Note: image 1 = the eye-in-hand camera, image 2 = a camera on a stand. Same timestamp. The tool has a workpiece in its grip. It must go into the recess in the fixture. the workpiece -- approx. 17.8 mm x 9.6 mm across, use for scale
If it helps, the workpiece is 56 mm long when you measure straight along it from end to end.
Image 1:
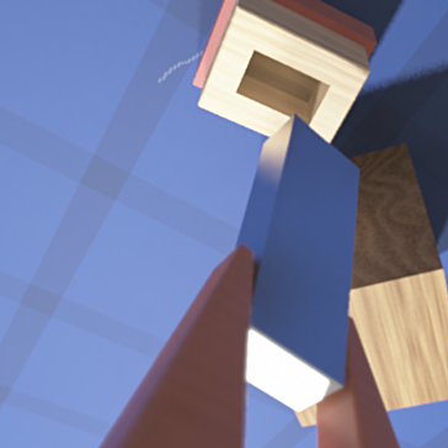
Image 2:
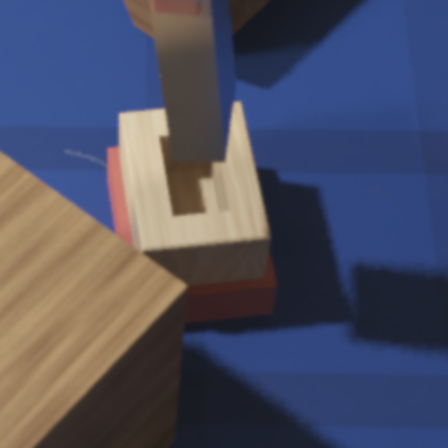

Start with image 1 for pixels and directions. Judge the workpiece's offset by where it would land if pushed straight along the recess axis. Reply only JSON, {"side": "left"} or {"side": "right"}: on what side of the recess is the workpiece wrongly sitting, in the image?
{"side": "right"}
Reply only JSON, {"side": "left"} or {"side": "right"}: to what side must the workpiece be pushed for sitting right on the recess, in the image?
{"side": "left"}
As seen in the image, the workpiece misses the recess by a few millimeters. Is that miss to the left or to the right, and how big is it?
To the right, 5.9 mm
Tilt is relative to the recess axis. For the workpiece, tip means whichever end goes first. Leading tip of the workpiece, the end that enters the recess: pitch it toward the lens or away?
Away
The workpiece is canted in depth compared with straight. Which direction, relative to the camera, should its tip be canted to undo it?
Away from the camera
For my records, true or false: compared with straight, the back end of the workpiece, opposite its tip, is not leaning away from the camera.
False
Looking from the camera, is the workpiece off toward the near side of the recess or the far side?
Far side
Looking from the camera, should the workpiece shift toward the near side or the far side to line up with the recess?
Near side
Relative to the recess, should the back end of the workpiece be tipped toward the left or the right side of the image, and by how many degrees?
Toward the right side, 7.3 degrees
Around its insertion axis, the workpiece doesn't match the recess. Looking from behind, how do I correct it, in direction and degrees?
Counter-clockwise by 15.7°
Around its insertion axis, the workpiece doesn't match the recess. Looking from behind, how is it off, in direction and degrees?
Clockwise by 15.7°
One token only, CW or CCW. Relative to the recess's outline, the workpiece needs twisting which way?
CCW
